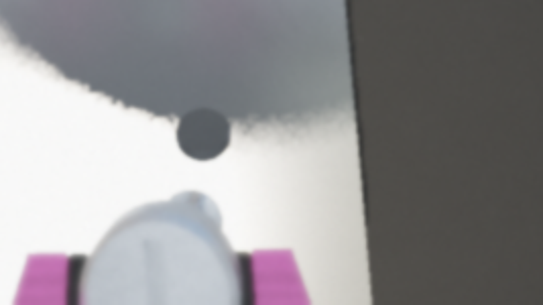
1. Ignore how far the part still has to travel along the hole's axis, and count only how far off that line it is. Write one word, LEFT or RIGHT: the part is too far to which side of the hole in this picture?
LEFT
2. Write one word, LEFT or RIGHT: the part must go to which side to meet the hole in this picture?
RIGHT
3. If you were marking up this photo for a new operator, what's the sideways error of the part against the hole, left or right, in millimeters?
Left, 3 mm
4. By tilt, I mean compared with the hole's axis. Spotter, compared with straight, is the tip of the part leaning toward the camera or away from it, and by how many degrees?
Away from the camera, 20°
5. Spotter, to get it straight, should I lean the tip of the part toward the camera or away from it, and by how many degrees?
Toward the camera, 20°
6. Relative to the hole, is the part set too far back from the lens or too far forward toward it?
Too far forward toward the lens, 6 mm.
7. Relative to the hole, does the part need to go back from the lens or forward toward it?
Back from the lens, 6 mm.
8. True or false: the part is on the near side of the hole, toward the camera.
True
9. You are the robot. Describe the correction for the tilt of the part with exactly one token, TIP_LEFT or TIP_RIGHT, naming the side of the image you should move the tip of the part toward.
TIP_LEFT
